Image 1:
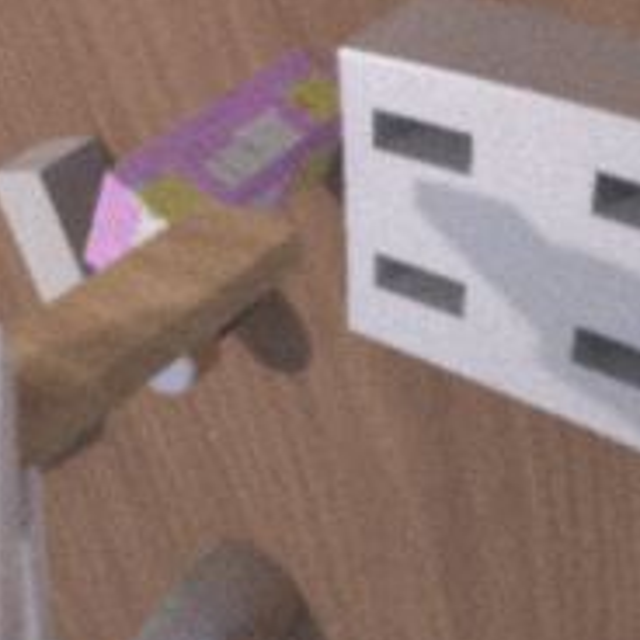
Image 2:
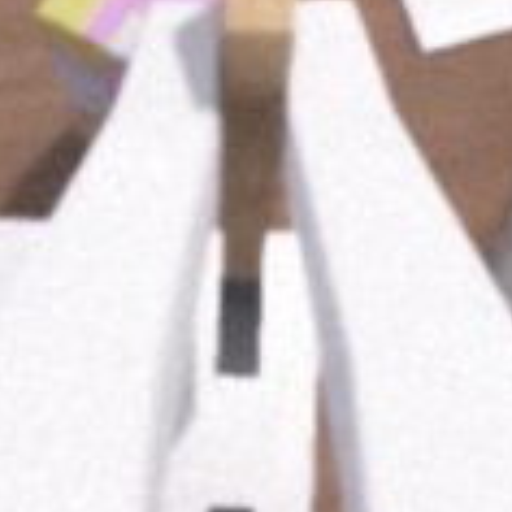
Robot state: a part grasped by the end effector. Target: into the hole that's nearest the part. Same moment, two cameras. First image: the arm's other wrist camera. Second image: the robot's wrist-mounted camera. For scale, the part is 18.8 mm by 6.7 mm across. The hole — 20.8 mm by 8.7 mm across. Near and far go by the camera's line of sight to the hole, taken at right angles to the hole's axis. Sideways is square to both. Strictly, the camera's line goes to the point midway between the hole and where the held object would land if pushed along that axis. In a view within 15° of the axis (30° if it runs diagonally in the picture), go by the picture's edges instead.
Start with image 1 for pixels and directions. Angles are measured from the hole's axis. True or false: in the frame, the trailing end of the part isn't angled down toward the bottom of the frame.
True
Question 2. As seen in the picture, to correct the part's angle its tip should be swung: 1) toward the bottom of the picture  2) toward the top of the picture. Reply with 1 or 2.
2
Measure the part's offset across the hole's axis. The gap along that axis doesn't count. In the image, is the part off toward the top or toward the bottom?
Top
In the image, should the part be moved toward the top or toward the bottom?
Bottom
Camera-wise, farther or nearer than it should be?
Farther
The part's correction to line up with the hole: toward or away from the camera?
Toward
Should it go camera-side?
Yes.
